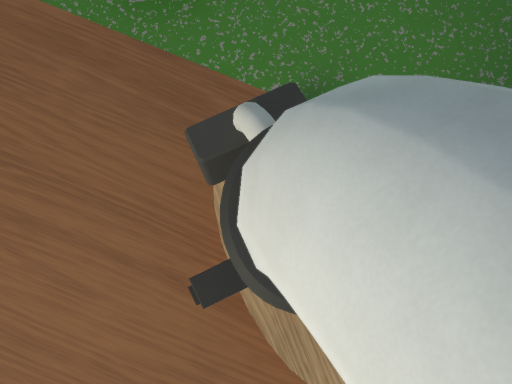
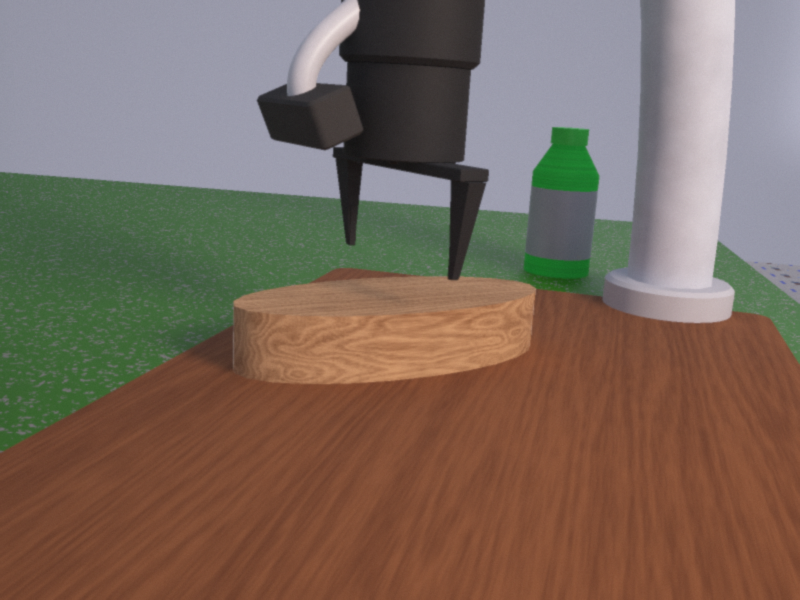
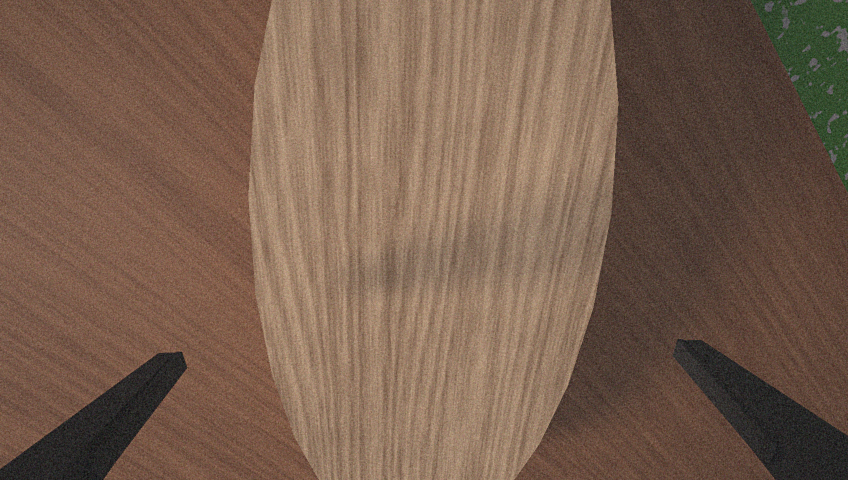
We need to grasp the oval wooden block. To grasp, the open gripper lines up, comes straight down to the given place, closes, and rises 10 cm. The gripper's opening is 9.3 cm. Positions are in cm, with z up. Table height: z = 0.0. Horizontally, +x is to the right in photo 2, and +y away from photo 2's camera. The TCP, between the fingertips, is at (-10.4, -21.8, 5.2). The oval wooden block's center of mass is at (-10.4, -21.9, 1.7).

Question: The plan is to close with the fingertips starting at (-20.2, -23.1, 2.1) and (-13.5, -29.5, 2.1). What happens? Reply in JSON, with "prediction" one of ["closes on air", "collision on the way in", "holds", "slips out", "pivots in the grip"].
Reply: {"prediction": "slips out"}
